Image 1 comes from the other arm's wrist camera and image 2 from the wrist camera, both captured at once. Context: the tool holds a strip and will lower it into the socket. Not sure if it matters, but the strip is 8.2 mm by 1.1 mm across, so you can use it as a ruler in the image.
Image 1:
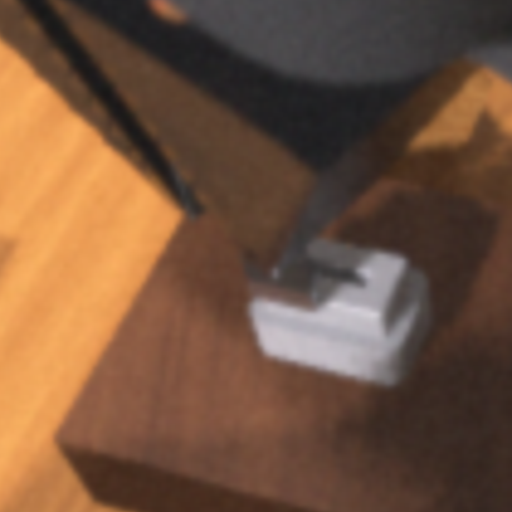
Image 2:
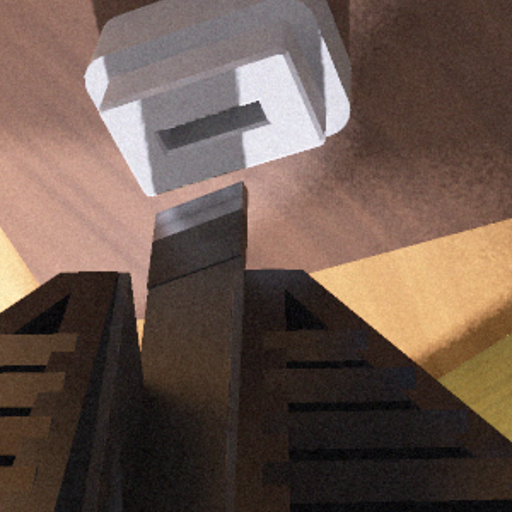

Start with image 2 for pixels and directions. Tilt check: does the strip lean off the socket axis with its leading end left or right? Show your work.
Leading end at [201, 202]
30 mm back along its center line: [181, 470]
If it were straight, that would be at [150, 468]
The difference has a component of 31.3 px right
At about 15.42 px/mm, that's 31.3 / 15.42 = 2.0 mm
Its tail end leans asin(2.0 / 30) = 4° that way, so its leading end points left
=> Left

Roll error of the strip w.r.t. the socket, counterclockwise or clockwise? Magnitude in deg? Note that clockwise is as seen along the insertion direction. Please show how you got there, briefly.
Across its leading end, its midline runs from [159, 218] to [245, 185]
Matched to the socket, that would run from [158, 216] to [246, 187]
So it's rolled about 2° counterclockwise
=> Counterclockwise, 2°

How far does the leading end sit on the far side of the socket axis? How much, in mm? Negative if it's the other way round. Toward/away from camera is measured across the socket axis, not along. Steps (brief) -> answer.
Image 2: leading end at [201, 202], socket at [212, 128]
Image 1: leading end at [285, 302], socket at [333, 271]
Let g be the gap along the axis, d the offset away from image 2's camera, and s the offset to the right in image 2
s ≈ 0.3 mm
In image 2 it looks 6.3 mm out along the axis: 0.53 g + 0.85 d = 6.3
In image 1 it looks -2.3 mm out along the axis: 0.62 g - 0.32 d - 0.72 s = -2.3
Solving: g = 0.4 mm, d = 7.2 mm
=> 7.2

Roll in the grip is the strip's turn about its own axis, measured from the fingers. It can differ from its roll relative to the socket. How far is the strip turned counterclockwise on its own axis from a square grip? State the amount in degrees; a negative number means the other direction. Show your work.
Across its leading end, its midline runs from [159, 218] to [245, 185]
Square in the fingers, that would run from [153, 202] to [250, 201]
So it's rolled about 24° counterclockwise
=> 24

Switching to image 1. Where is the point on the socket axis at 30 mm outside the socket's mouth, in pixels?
[291, 99]

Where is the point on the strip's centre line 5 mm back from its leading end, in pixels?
[280, 279]

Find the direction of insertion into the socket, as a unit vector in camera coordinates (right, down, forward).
[0.02, 0.56, 0.83]

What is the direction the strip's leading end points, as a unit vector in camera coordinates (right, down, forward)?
[-0.03, 0.52, 0.85]

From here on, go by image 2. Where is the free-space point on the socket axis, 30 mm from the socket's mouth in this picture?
[160, 385]

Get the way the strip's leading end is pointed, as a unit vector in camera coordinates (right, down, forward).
[-0.03, -0.65, 0.76]

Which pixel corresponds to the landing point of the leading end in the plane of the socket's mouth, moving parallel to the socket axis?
[202, 199]

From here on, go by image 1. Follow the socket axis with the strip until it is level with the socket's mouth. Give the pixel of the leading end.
[286, 303]
